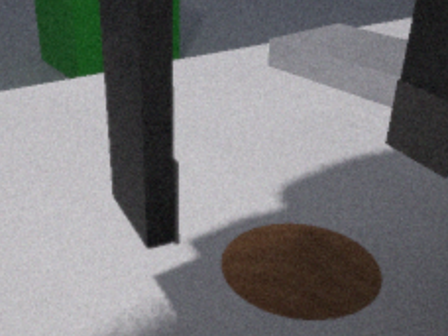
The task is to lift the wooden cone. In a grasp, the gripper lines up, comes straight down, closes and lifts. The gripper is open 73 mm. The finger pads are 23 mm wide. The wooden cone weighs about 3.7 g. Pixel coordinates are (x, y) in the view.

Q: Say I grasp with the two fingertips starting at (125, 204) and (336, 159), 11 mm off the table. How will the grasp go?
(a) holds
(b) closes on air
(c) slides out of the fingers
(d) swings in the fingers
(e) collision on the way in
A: b
